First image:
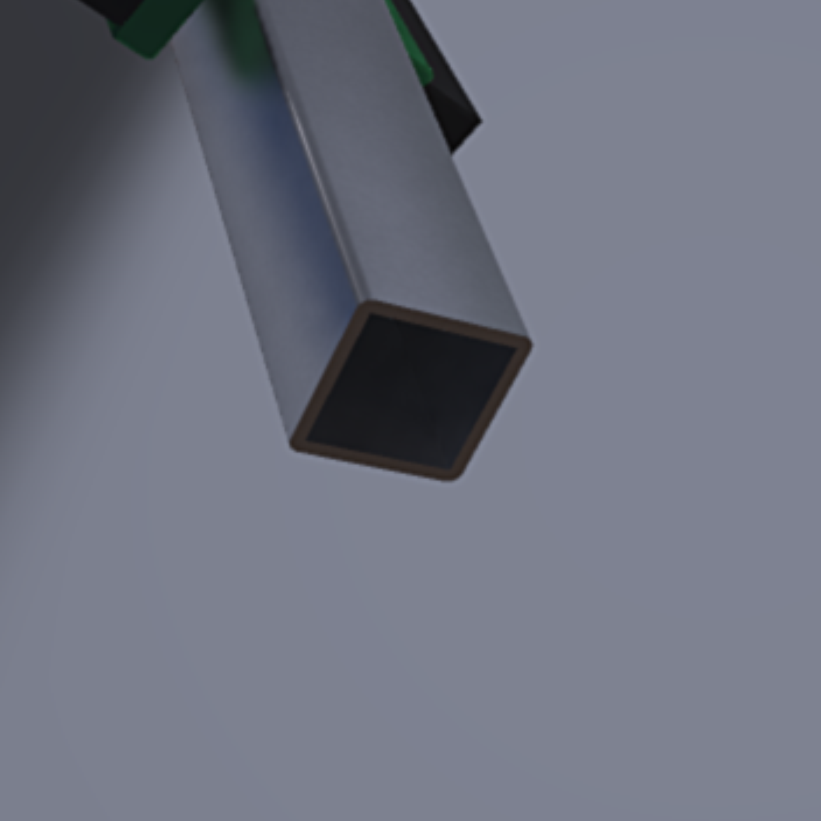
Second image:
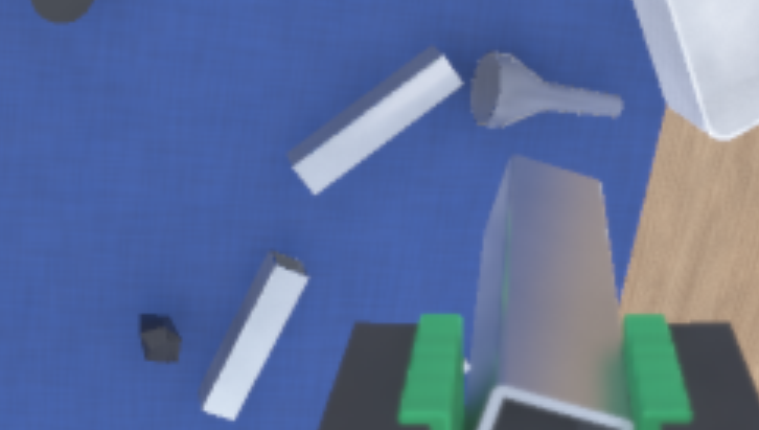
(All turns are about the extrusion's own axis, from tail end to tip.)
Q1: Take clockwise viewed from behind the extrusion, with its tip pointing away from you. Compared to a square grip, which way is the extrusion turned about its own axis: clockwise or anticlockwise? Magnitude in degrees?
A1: 18 degrees clockwise

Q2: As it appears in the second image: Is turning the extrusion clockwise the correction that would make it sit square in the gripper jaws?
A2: no

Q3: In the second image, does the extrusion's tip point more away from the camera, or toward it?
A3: away

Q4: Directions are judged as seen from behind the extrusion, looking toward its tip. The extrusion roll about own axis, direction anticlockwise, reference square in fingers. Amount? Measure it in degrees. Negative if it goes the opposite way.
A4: -18
